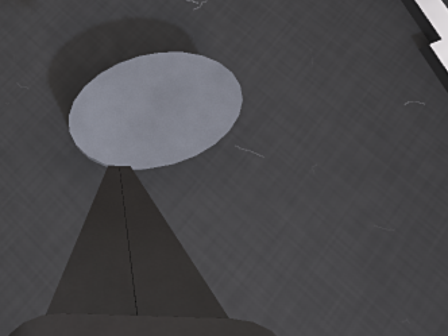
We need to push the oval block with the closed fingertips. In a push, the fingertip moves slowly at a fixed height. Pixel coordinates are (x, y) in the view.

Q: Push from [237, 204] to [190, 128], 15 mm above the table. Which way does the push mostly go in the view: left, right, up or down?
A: up

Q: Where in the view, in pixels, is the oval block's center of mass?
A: [151, 112]

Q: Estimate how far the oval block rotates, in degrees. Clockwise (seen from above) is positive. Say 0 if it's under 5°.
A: -9
